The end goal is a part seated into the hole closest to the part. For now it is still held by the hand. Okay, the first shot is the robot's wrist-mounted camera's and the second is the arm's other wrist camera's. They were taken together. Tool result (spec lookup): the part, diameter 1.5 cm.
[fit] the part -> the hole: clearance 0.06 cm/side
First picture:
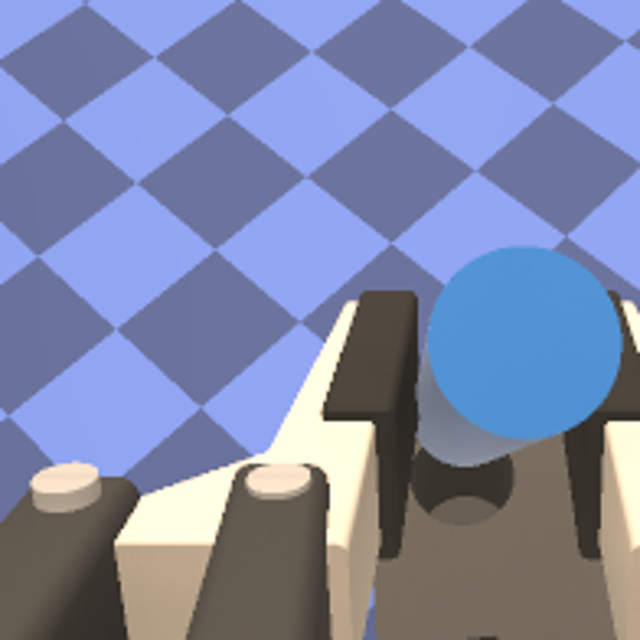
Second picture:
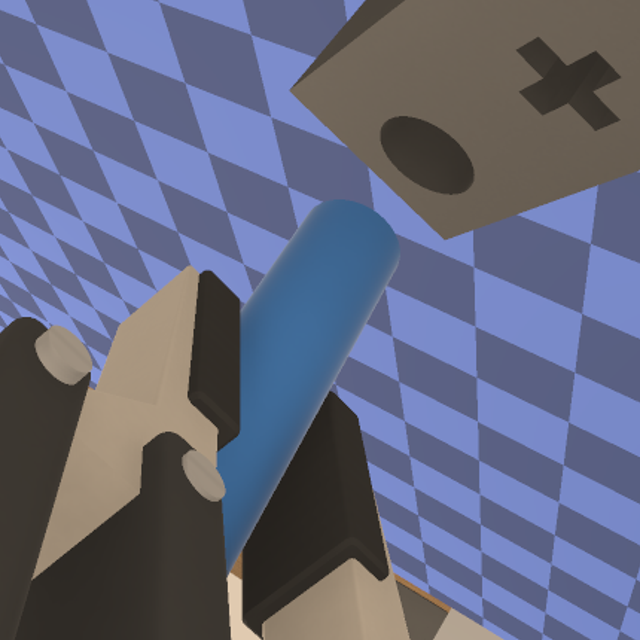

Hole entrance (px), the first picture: (462, 475)
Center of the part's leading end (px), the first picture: (465, 413)
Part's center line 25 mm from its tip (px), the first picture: (479, 396)
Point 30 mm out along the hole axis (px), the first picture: (457, 387)
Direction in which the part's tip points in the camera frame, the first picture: [-0.09, 0.13, 0.99]
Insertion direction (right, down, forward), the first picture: [0.00, 0.48, 0.88]
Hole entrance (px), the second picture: (426, 156)
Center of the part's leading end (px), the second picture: (350, 243)
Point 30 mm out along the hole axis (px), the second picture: (318, 303)
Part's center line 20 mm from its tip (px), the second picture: (297, 328)
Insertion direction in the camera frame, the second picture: [0.57, -0.71, 0.41]
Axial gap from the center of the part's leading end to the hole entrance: 18.8 mm
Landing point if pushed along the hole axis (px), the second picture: (416, 154)
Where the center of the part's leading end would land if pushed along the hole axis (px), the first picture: (467, 465)
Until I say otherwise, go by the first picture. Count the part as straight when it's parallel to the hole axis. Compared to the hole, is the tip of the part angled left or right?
Left.
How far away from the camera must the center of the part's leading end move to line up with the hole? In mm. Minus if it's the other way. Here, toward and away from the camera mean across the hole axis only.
-1.6
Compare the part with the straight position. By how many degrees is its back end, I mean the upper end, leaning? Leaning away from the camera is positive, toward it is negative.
-22°
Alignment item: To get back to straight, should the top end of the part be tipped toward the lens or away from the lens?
The top end should be tipped 22° away from the lens.
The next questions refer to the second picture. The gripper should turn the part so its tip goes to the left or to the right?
So the tip goes to the right.
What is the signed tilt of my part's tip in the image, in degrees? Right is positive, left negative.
-3°
